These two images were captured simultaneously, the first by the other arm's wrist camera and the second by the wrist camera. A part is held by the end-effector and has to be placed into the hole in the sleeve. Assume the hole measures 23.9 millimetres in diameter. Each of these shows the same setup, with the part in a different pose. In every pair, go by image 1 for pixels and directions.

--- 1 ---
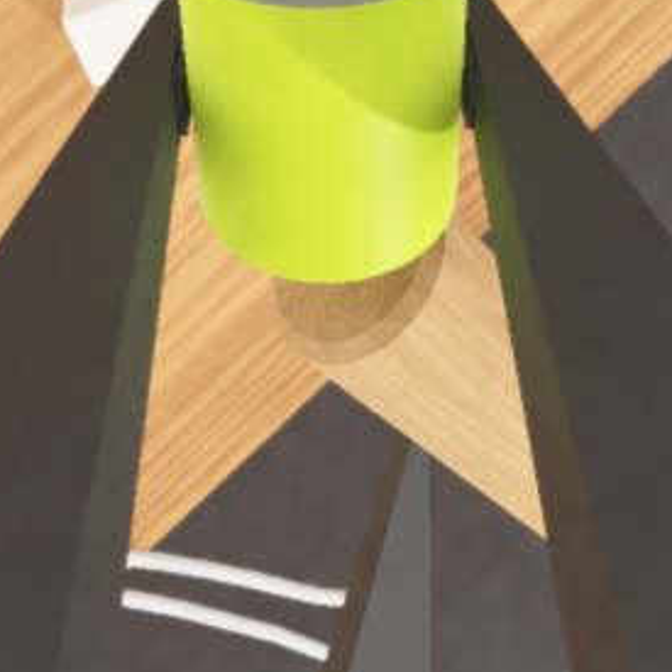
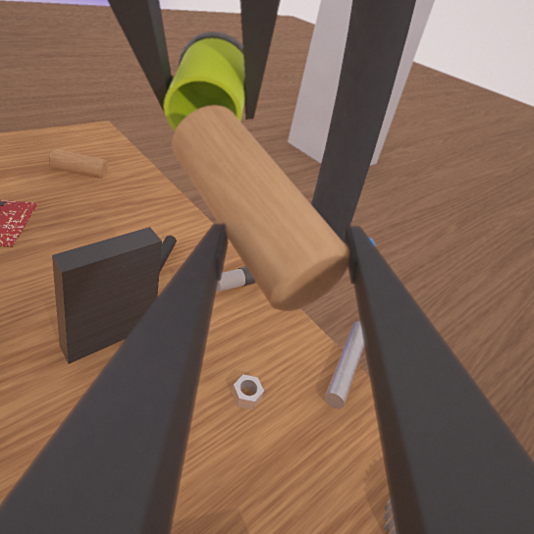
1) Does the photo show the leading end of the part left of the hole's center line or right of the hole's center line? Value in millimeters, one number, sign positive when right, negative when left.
+1.9

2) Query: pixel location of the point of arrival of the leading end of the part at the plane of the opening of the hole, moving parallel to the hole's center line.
[345, 175]

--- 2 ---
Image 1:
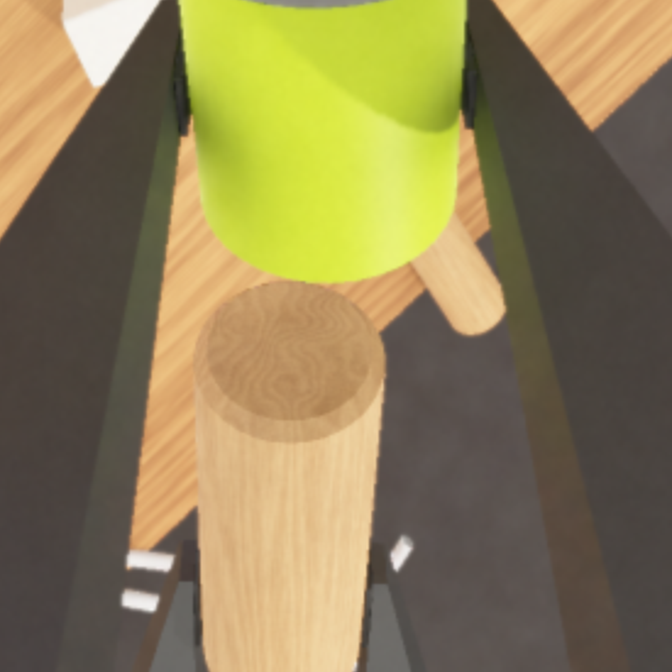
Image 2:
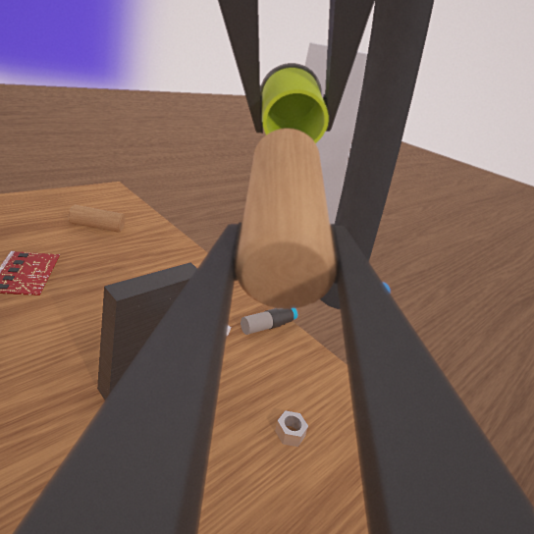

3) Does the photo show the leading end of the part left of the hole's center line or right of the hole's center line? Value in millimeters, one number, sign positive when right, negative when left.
-5.1

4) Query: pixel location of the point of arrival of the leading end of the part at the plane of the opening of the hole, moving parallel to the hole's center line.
[279, 168]

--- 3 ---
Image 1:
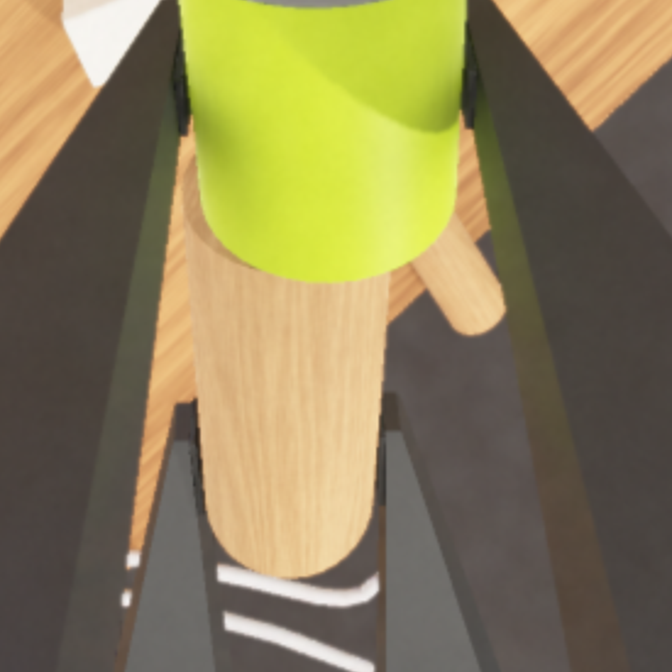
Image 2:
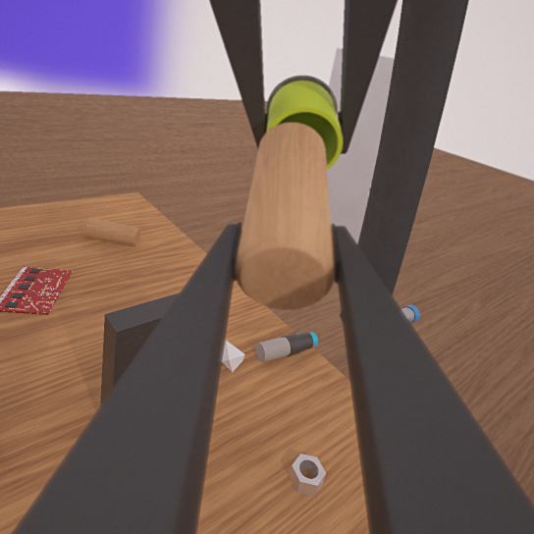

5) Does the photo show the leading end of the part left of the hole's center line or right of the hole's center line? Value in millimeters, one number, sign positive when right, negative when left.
-4.2

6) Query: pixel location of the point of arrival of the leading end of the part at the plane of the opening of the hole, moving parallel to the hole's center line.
[288, 169]

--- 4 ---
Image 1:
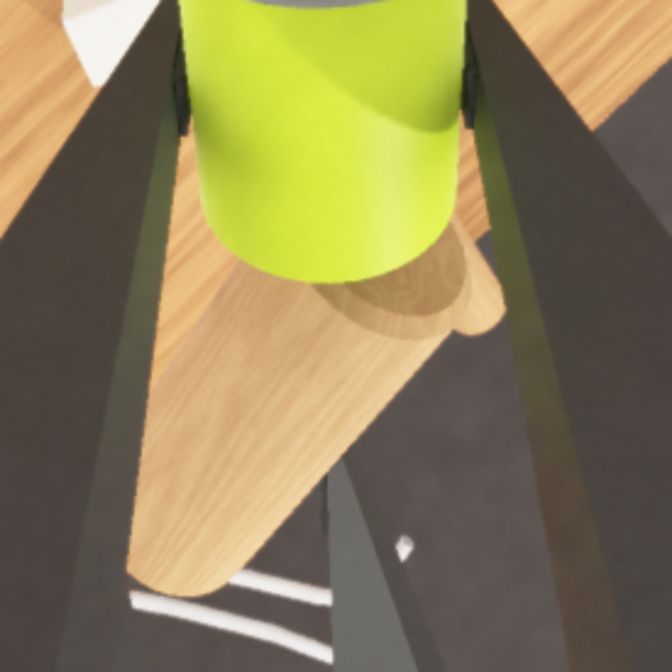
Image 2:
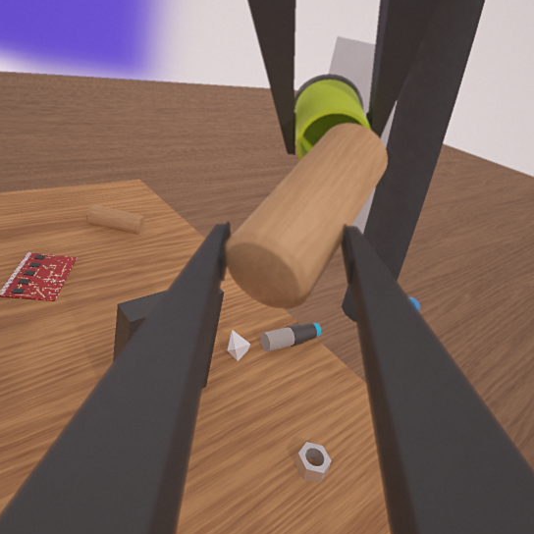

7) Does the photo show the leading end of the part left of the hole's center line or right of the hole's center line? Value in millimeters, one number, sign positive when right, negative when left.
+6.1

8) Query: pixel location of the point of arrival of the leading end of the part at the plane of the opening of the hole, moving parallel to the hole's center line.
[385, 183]

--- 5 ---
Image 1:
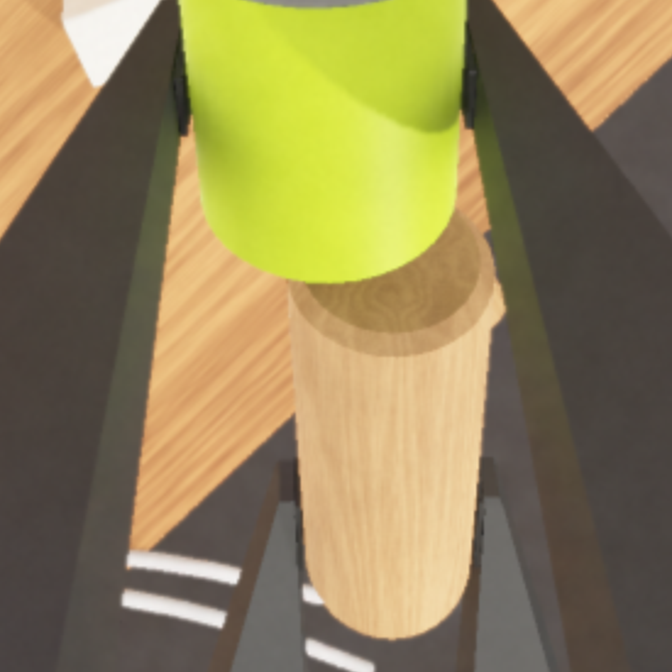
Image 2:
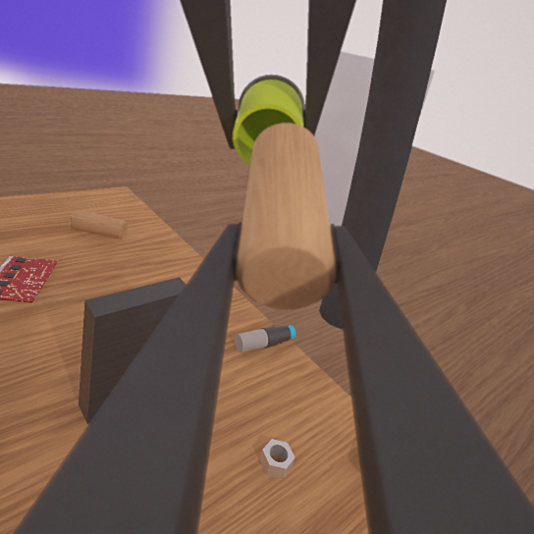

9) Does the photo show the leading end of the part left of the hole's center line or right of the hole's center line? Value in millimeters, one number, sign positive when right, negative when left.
+6.6

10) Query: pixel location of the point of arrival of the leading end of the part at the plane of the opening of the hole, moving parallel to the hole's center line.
[390, 180]
